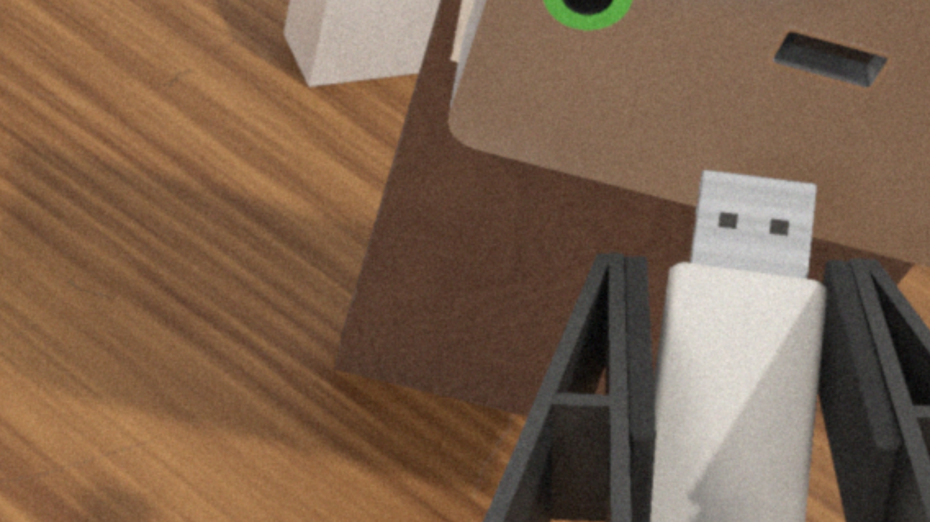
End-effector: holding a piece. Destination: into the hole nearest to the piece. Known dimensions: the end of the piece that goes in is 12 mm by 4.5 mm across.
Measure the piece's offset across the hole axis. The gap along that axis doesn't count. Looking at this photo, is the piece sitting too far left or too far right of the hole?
It's sitting too far left.
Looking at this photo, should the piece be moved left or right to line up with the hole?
It should be moved right.
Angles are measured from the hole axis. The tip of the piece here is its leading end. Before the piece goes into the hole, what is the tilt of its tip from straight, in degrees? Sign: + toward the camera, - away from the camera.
+17.9°
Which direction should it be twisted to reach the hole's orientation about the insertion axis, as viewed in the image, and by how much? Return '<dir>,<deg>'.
clockwise,16.2
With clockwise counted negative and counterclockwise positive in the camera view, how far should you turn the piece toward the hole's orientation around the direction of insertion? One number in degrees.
-16.2°
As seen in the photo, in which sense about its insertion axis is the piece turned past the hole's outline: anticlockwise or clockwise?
anticlockwise
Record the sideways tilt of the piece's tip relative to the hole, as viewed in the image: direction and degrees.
Right, 9.1°
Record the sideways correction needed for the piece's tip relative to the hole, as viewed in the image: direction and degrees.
Left, 9.1°
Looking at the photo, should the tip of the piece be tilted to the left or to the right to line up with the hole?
To the left.
